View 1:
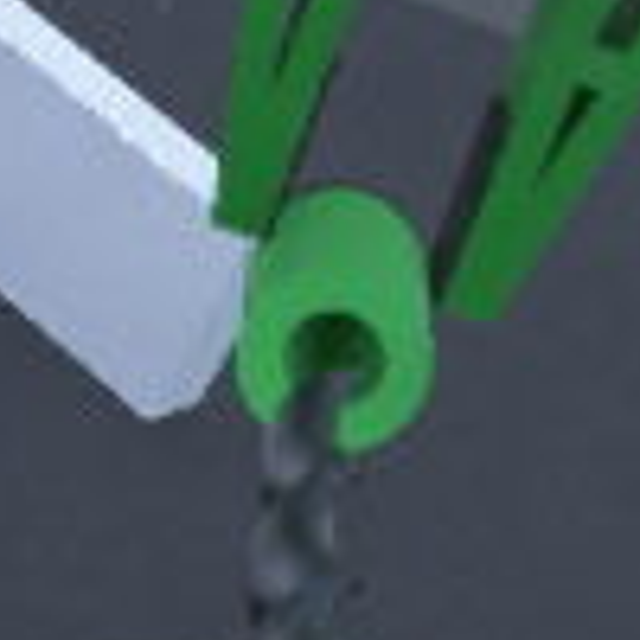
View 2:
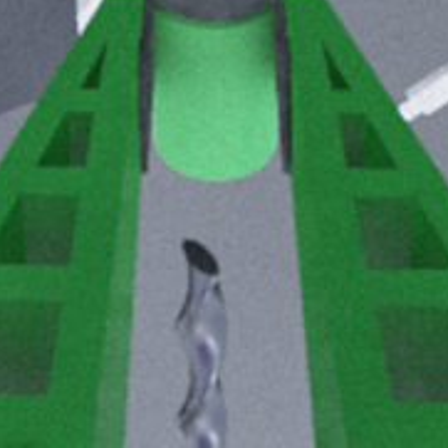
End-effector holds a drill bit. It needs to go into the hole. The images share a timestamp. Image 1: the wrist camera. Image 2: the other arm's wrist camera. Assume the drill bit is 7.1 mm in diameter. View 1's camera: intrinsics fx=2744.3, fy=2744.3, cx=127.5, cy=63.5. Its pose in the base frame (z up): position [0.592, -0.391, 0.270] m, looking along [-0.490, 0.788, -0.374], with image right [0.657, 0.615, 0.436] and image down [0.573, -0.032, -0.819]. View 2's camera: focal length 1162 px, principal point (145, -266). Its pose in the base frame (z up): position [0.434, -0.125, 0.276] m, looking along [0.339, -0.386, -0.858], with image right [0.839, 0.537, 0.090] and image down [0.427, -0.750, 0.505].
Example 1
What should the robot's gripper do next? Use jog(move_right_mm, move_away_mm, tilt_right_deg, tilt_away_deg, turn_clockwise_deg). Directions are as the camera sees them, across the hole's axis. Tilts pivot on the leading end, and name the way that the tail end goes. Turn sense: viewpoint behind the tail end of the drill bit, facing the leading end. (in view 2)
jog(2.1, 2.9, 1, 0, 0)
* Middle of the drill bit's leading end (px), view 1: (317, 397)
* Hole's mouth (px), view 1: (333, 360)
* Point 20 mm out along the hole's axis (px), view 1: (330, 456)
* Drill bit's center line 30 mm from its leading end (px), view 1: (305, 567)
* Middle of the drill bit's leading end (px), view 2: (200, 257)
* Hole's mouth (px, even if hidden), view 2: (215, 134)
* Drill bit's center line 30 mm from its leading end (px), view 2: (202, 420)
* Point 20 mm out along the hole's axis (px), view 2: (216, 255)
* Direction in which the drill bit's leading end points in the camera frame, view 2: [-0.03, -0.92, -0.39]
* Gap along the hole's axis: 17.3 mm
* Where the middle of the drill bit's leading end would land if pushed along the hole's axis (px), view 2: (198, 151)
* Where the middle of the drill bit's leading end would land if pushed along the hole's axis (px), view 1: (321, 318)
